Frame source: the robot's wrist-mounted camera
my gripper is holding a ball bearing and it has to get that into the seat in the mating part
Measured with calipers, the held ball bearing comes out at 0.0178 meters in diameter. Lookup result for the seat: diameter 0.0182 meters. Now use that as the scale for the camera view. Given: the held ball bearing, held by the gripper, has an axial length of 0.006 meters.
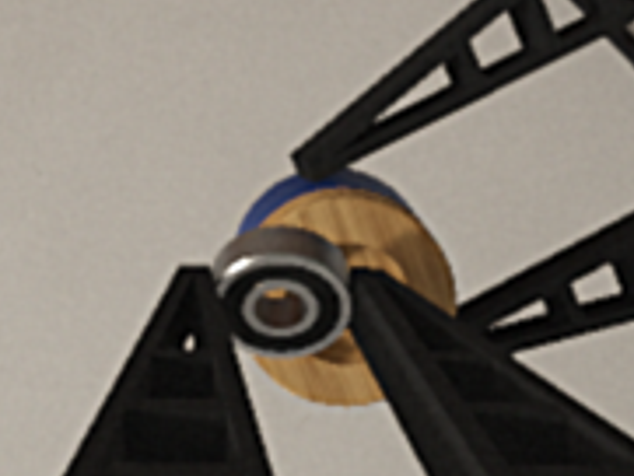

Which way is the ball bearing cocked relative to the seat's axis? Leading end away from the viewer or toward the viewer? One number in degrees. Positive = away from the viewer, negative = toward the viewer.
-23.4

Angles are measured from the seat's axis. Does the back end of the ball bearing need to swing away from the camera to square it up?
No

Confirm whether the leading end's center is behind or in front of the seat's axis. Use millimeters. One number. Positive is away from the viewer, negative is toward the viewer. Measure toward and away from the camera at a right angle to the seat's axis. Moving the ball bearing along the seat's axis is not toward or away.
-11.9

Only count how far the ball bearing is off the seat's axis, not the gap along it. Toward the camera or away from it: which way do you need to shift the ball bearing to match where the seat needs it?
Away

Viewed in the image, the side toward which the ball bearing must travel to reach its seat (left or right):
Right

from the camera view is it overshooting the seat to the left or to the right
to the left

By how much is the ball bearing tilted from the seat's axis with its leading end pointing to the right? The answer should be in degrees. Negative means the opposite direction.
10.3
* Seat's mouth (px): [347, 304]
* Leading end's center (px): [279, 278]
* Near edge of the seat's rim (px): [327, 246]
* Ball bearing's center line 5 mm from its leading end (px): [280, 305]
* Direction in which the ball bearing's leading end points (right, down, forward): [0.08, -0.58, 0.81]
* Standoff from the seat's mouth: 17.0 mm
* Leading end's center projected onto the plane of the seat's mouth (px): [270, 244]
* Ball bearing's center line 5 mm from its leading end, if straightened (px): [282, 289]
